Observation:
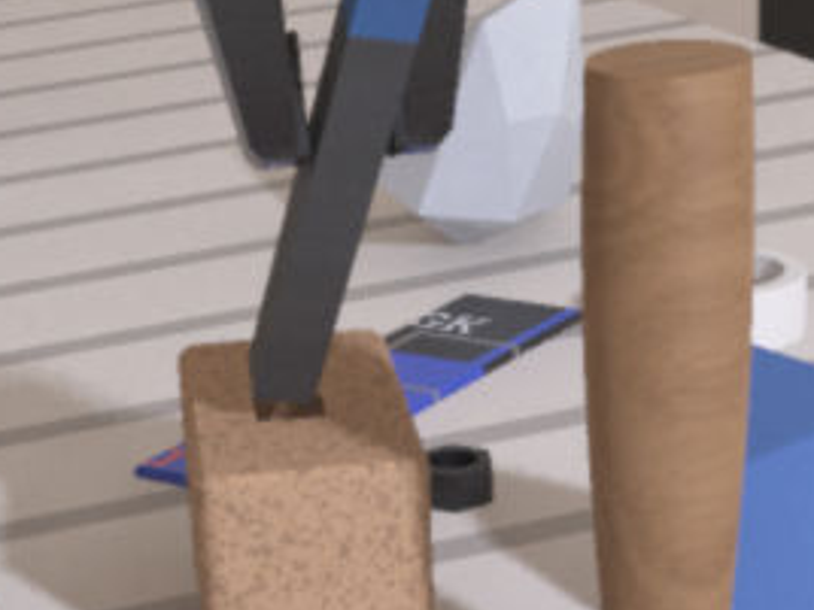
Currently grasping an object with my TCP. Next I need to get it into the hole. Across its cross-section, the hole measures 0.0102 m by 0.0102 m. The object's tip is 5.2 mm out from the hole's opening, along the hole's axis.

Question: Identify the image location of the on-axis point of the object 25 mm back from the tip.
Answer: x=316, y=249
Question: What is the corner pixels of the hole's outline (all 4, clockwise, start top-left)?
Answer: x=252, y=399, x=320, y=393, x=327, y=416, x=256, y=422
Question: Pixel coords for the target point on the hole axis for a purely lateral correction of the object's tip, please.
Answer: x=286, y=374
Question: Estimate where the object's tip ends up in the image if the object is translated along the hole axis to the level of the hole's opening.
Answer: x=282, y=414
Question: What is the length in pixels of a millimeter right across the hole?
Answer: 6.8
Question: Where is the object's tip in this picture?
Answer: x=280, y=380
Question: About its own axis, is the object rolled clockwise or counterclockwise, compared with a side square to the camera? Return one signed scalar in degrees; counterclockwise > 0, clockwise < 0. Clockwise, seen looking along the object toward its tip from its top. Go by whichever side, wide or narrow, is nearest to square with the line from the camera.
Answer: 15
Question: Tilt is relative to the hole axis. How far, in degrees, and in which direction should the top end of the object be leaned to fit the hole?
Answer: 14° to the left
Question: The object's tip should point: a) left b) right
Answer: b
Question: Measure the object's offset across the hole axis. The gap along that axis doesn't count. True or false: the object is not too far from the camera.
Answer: True
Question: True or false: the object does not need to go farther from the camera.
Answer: False
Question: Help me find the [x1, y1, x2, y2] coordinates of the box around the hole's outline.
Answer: [252, 393, 327, 422]
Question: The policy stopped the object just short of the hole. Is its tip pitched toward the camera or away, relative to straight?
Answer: Its tip is pitched away from the camera.
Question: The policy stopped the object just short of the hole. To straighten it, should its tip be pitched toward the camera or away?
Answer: Its tip should be pitched toward the camera.
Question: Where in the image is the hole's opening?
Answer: x=289, y=408
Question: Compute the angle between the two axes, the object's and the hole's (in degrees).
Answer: 29°
